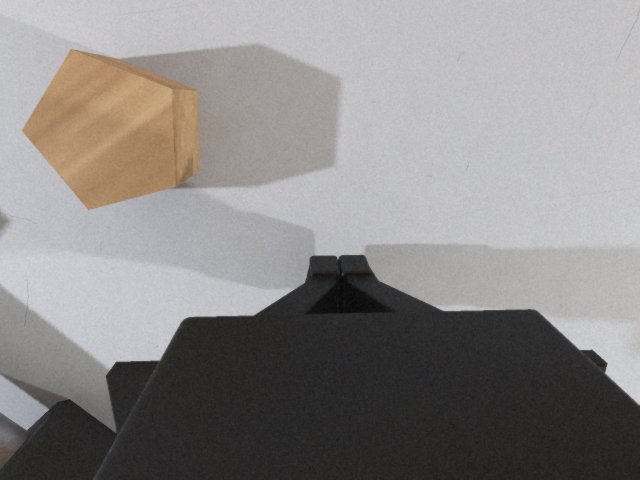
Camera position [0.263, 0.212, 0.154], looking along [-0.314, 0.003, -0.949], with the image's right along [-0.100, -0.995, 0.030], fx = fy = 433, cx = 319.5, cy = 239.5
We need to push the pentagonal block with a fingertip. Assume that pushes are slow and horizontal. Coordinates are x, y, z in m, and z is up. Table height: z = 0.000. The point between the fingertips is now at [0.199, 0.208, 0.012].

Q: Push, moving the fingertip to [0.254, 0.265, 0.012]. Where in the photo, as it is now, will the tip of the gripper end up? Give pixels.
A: [146, 144]

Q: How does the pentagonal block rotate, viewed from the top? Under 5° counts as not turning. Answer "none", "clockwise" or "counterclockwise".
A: none

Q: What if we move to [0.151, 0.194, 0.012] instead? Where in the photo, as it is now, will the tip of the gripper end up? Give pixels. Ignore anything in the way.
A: [385, 392]

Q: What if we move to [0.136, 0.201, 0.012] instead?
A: [370, 425]

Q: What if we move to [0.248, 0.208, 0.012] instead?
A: [324, 146]
